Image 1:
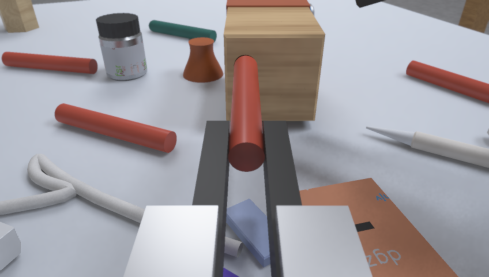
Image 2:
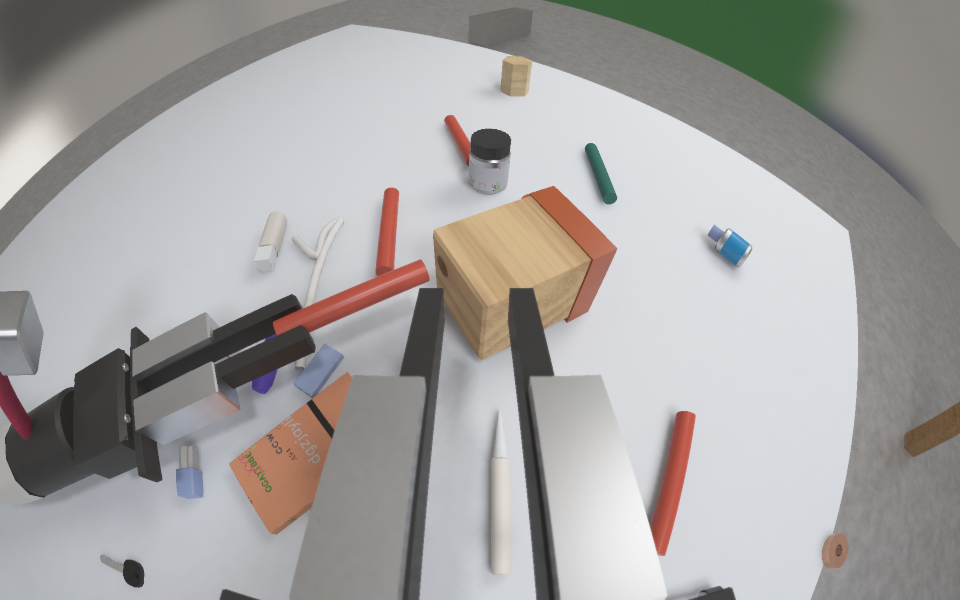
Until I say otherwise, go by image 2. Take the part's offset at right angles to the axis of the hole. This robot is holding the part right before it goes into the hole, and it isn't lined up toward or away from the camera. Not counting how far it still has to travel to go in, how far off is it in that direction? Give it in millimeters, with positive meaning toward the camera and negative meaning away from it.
+3 mm

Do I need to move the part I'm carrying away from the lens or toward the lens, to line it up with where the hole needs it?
I need to move it away from the lens.

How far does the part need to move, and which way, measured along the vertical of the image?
2 mm toward the bottom

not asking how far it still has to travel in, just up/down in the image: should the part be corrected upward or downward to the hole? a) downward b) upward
a
